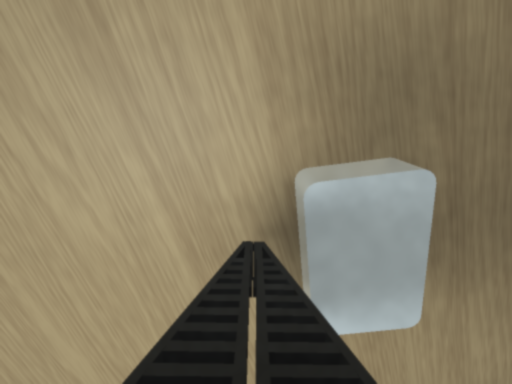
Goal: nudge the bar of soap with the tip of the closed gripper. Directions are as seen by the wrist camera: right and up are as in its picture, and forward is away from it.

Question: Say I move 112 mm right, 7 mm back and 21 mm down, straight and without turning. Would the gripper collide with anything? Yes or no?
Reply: Yes

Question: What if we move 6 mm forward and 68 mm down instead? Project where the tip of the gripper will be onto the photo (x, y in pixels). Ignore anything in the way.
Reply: [253, 362]

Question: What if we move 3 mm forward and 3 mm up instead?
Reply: [253, 238]
